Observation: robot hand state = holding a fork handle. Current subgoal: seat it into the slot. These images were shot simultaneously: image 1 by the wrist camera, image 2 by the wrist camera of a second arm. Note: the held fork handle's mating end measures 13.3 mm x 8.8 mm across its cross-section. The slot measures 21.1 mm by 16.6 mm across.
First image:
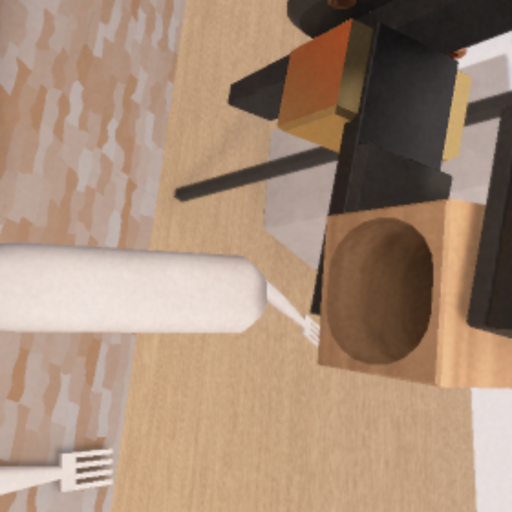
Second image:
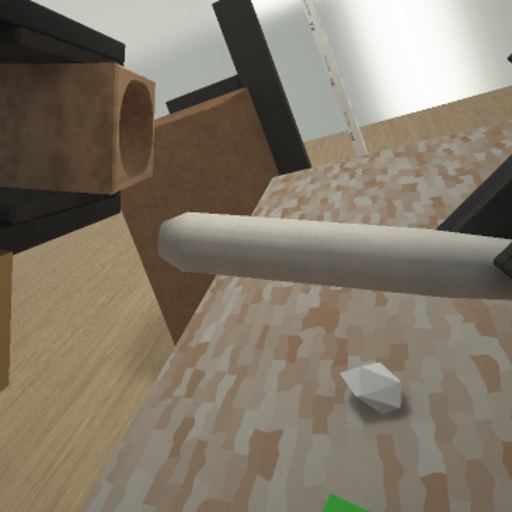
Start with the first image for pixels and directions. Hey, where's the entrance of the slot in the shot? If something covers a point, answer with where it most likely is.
x=374, y=290
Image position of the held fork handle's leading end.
x=256, y=294
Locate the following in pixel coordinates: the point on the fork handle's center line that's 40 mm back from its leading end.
x=37, y=287
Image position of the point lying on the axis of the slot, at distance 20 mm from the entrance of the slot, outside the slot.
x=260, y=279
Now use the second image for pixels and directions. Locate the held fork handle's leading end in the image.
x=162, y=238
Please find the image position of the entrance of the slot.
x=138, y=128
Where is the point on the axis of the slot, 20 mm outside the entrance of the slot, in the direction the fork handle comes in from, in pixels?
x=256, y=132
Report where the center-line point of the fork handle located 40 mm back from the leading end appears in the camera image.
x=414, y=259
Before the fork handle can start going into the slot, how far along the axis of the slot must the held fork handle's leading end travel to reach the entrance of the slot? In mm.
4 mm
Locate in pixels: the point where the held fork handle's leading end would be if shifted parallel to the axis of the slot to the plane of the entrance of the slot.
x=137, y=235
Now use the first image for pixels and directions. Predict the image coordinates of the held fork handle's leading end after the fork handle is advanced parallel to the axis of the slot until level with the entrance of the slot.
x=276, y=296
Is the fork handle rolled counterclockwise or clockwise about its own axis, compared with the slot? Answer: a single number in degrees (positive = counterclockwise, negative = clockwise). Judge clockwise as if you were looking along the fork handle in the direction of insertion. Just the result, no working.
0
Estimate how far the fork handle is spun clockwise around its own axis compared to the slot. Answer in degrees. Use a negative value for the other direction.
0
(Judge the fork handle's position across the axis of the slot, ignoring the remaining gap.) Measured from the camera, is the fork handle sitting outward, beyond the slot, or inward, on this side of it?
Outward
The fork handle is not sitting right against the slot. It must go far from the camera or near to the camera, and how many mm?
Near to the camera, by 19 mm.
